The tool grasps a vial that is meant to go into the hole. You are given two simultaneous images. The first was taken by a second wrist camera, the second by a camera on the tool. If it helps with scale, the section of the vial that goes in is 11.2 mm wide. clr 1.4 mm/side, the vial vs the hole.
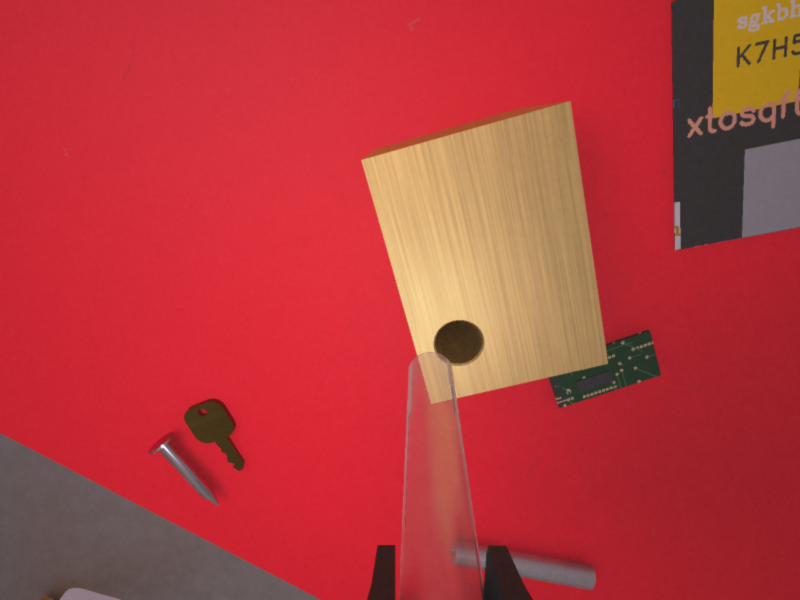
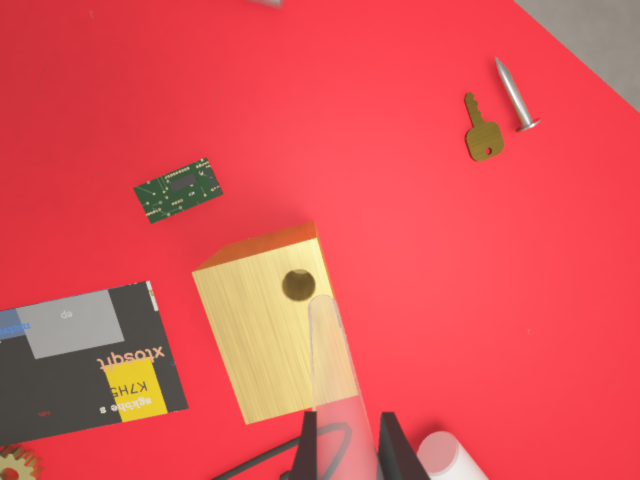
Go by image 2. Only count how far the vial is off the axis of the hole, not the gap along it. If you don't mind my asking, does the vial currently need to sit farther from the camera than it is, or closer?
closer

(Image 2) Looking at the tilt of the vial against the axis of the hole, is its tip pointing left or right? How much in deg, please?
Left, 1°

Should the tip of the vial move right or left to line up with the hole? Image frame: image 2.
Left

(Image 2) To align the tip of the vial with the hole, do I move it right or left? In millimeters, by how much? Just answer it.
Left, 9.4 mm

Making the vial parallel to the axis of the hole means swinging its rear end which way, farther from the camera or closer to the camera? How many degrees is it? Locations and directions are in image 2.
Closer, 1°
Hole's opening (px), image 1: (458, 343)
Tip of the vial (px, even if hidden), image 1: (430, 370)
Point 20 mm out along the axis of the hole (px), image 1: (466, 376)
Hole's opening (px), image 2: (298, 285)
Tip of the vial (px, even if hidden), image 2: (322, 307)
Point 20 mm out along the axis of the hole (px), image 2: (297, 302)
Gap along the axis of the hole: 20.6 mm
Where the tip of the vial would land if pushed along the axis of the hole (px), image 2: (320, 289)
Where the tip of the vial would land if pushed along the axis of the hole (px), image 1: (427, 337)

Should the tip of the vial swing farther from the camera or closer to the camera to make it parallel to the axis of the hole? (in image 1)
Closer

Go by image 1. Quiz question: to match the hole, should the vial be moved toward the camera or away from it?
Away from it

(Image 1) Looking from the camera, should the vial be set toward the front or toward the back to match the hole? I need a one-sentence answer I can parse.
It should be set toward the back.
